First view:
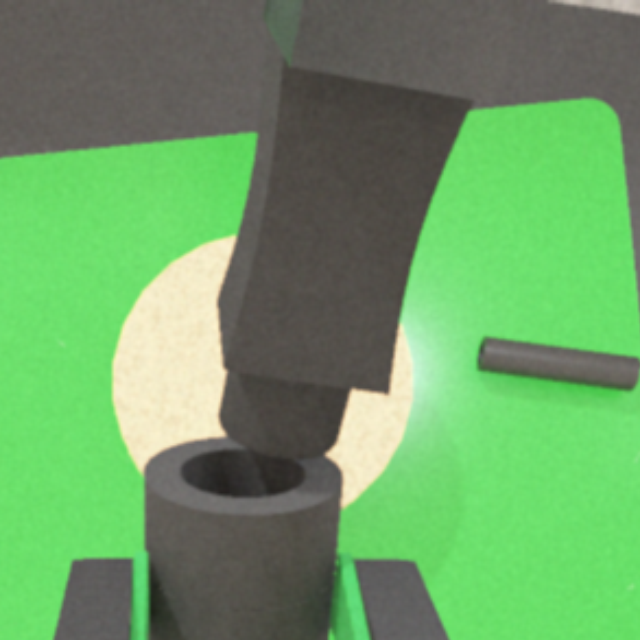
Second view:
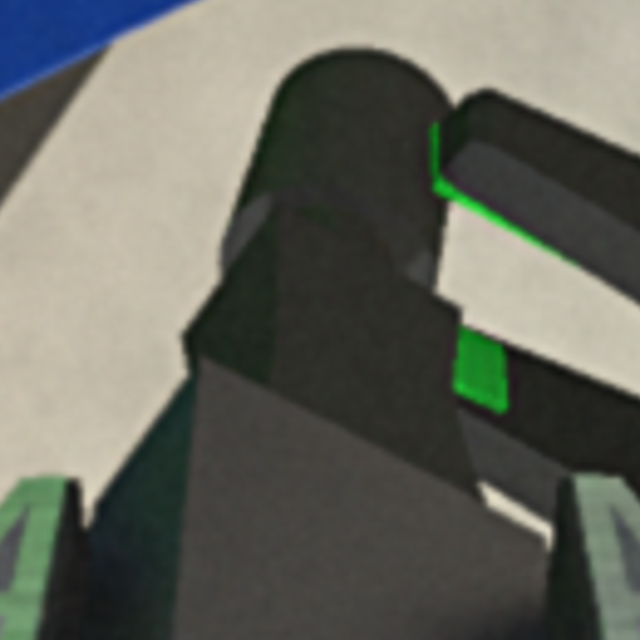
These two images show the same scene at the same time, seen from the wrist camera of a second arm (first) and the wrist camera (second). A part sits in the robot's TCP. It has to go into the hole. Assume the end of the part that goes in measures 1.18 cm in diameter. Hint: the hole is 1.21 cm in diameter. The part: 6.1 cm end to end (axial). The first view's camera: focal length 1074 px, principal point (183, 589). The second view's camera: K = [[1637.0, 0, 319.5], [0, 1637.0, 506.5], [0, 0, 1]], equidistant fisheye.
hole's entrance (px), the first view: (242, 472)
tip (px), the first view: (276, 431)
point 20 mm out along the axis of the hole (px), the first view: (251, 257)
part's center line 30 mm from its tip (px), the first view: (355, 94)
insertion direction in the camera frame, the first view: [-0.01, 0.87, 0.49]
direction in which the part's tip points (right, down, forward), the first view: [-0.16, 0.82, 0.55]
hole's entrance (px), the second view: (326, 275)
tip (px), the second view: (321, 263)
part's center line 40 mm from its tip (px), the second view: (321, 592)
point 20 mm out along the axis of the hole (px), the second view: (287, 429)
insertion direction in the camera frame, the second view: [0.15, -0.70, 0.70]
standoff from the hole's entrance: 3.4 mm
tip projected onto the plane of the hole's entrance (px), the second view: (327, 239)
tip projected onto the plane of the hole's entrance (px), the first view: (275, 464)
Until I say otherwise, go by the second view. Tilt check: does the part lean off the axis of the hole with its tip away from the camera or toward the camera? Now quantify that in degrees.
away, 6.5 degrees
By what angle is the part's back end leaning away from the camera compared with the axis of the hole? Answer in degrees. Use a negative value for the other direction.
-6.5
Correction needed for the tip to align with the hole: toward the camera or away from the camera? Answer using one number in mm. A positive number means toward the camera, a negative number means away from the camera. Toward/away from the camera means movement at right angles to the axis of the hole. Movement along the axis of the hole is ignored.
-3.8
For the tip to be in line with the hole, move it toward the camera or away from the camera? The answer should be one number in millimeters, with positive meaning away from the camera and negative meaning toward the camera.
3.8
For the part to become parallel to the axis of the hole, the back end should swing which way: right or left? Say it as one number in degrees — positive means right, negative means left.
-7.6
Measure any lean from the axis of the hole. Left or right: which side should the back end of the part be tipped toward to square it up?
Left
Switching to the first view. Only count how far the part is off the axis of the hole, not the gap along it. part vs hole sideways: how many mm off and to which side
3.1 mm, right
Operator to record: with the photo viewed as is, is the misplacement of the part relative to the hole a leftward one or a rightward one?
Rightward
